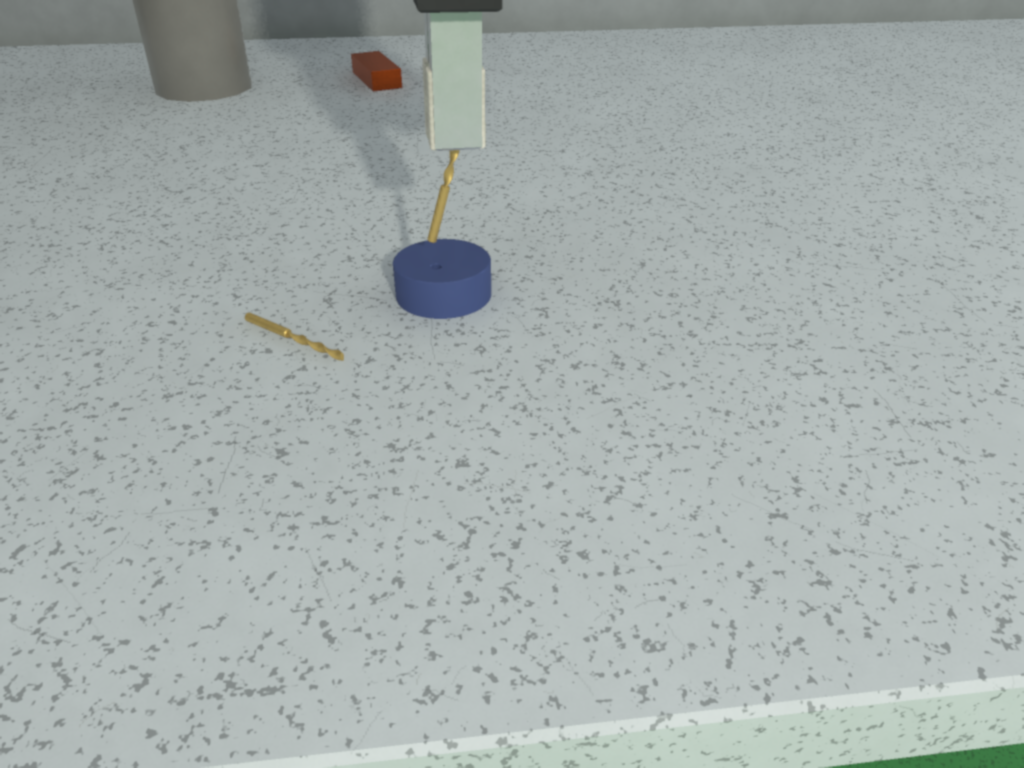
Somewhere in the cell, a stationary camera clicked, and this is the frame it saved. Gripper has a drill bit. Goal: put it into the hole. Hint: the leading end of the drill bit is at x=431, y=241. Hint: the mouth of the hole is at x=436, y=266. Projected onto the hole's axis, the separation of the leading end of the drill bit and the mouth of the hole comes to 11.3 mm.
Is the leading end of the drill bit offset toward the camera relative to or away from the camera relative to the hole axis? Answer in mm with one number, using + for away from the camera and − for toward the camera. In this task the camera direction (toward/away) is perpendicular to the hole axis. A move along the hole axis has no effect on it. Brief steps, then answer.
Leading end at x=431, y=241, hole at x=436, y=266
Gap along the axis ≈ 11.3 mm
Pushed straight in, it lands at x=433, y=266
Its miss has a component of 0.0 px toward the camera
Scale that way ≈ 1.14 px/mm
Offset = 0.0 / 1.14 = 0.0 mm
So: 0.0

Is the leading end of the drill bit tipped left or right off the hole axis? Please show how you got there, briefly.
Leading end at x=431, y=241
30 mm back along its center line: x=449, y=169
If it were straight, that would be at x=426, y=167
The difference has a component of 22.7 px right
At about 2.67 px/mm, that's 22.7 / 2.67 = 8.5 mm
Its back end leans asin(8.5 / 30) = 16° that way, so its leading end points left
So: left

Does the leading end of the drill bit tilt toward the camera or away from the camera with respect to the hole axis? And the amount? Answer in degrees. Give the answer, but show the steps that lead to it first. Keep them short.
If it were straight, the drill bit would be seen about 65° from end-on
It's seen about 67° from end-on
Its back end leans 67 - 65 = 2° away from the camera, so its leading end points toward the camera
So: toward, 2°

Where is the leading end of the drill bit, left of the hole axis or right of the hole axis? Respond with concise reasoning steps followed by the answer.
Leading end at x=431, y=241, hole at x=436, y=266
Gap along the axis ≈ 11.3 mm
Pushed straight in, it lands at x=433, y=266
Its miss has a component of 2.8 px left
Scale that way ≈ 2.48 px/mm
Offset = 2.8 / 2.48 = 1.1 mm
So: left
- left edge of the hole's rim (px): x=430, y=266
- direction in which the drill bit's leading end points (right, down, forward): [-0.28, 0.81, 0.52]
